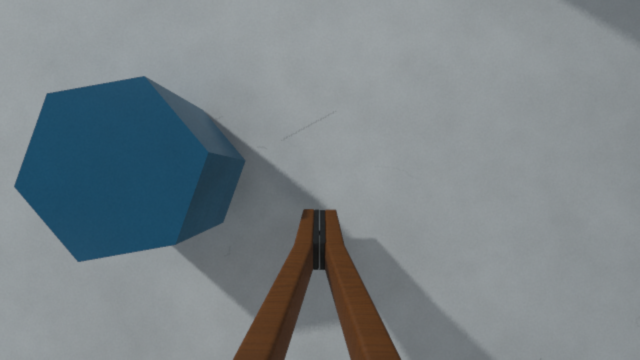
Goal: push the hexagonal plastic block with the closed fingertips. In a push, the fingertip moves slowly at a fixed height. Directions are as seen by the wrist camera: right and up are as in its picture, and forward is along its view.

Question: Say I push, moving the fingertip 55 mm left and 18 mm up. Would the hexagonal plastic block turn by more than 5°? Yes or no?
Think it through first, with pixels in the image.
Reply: The push goes from [319, 222] to [198, 183].
In the image, it goes mostly left.
The center of mass is at [152, 171]. Projected to the push's height, it's at [167, 171].
The push's line passes through the center of mass.
Pushing left, through the center of mass, slides it with almost no turn.
Answer: No

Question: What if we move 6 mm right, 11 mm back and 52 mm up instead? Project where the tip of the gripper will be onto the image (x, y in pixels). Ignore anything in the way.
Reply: [333, 101]

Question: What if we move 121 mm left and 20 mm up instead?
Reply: [52, 178]

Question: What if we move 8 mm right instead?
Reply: [337, 222]
